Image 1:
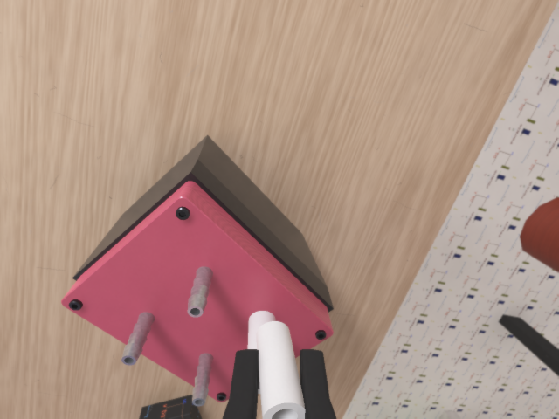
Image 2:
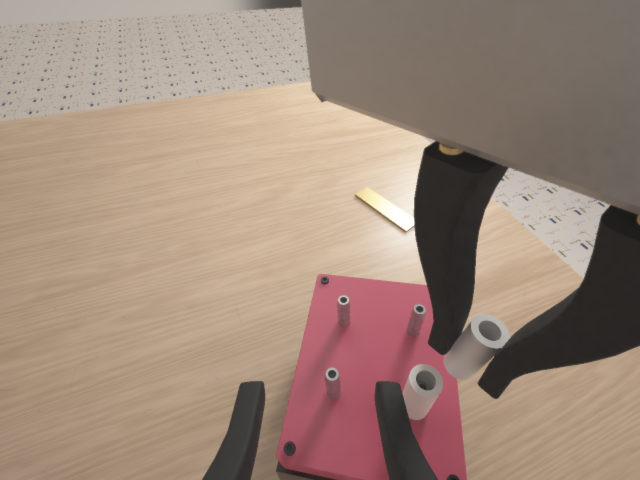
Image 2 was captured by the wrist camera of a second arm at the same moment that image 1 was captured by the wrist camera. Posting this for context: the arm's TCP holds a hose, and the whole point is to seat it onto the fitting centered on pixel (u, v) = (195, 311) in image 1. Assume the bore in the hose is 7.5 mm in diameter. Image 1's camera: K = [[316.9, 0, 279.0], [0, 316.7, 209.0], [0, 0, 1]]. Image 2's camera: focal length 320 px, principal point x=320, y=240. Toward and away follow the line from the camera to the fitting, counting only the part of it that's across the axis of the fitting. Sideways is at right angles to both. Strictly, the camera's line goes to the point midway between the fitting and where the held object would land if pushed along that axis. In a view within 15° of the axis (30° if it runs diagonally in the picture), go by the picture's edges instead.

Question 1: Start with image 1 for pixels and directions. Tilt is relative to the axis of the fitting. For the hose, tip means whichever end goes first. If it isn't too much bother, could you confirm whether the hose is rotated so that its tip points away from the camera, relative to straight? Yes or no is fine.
Yes
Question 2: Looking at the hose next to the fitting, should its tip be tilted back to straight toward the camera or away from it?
Its tip should be tilted back toward the camera.
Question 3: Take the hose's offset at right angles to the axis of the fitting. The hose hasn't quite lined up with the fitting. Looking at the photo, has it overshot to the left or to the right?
It has overshot to the right.
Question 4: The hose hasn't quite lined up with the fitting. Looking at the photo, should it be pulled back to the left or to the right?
It should be pulled back to the left.
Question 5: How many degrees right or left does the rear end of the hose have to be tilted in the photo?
3° left.
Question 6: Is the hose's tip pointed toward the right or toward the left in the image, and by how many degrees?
Toward the left, 3°
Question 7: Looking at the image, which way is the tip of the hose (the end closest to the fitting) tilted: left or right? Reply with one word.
left
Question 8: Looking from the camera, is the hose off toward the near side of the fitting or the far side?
Far side
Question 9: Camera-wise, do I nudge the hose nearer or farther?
nearer
